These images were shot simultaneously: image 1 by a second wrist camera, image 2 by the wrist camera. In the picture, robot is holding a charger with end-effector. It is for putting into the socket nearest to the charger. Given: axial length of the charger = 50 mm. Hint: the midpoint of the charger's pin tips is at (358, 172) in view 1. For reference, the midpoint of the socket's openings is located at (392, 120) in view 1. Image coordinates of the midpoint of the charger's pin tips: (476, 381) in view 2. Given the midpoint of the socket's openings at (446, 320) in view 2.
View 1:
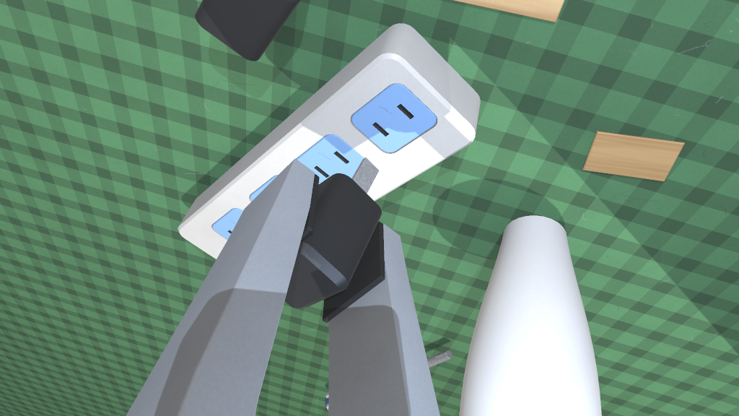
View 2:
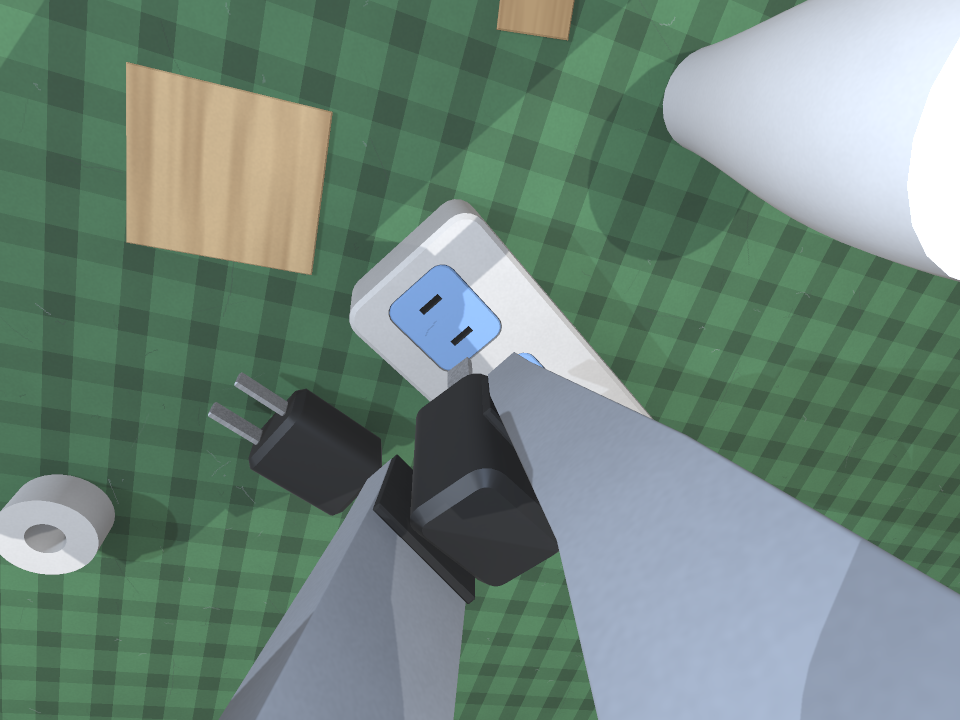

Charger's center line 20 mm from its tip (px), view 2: (481, 432)
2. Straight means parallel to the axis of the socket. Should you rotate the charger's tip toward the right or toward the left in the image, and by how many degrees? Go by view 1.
Toward the left, 7°
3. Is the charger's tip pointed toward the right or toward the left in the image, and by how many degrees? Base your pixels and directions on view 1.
Toward the right, 7°
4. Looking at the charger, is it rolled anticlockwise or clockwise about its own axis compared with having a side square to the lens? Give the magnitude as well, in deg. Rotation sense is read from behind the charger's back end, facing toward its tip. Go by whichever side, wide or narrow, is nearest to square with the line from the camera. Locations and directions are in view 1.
Clockwise, 20°
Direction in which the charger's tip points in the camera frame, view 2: [-0.06, -0.51, 0.86]
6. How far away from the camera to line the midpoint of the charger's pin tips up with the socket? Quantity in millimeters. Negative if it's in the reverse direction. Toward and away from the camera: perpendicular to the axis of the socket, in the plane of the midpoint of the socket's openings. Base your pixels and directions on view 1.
-7.2
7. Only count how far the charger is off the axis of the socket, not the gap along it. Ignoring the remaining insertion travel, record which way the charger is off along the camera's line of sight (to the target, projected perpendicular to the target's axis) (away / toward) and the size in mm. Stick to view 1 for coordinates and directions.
Away, 7.2 mm
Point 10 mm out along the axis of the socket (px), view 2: (450, 334)
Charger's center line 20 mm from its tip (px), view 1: (336, 211)
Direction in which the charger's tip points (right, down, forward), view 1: [0.32, -0.63, 0.70]
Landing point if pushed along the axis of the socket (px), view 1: (373, 130)
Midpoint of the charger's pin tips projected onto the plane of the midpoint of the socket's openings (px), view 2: (464, 344)
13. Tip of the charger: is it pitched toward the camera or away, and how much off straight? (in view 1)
Away, 3°
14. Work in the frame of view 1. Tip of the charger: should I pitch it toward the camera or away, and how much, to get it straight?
Toward, 3°
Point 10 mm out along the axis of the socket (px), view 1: (387, 138)
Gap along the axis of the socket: 22.3 mm
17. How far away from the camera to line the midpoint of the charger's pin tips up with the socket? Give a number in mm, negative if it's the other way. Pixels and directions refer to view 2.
-8.5
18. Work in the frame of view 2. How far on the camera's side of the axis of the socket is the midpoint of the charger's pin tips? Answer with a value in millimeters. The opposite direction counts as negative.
-8.5
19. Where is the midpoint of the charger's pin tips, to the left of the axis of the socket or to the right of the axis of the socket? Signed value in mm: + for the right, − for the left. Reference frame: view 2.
2.7
